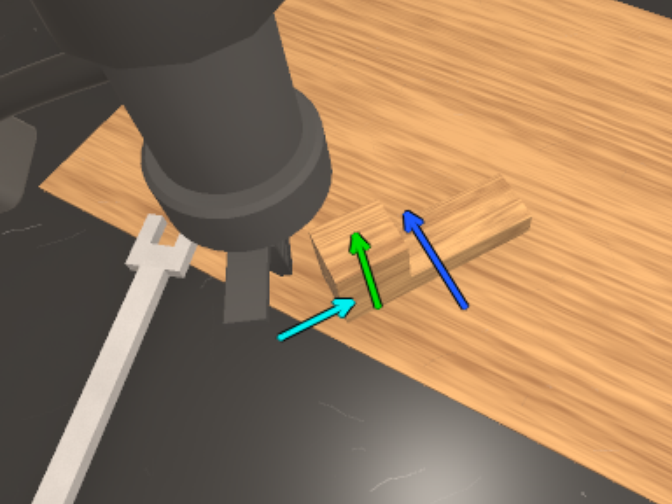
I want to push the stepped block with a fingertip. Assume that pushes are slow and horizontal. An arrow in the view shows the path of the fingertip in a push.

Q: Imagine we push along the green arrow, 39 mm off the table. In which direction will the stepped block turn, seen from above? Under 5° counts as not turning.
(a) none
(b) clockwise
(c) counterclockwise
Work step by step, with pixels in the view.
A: The push goes from [378, 306] to [355, 235].
In the view, it goes mostly up.
The center of mass is at [403, 248]. Projected to the push's height, it's at [401, 229].
The push's line passes left of the center of mass.
Pushing up, left of the center of mass, turns it clockwise.
Answer: b
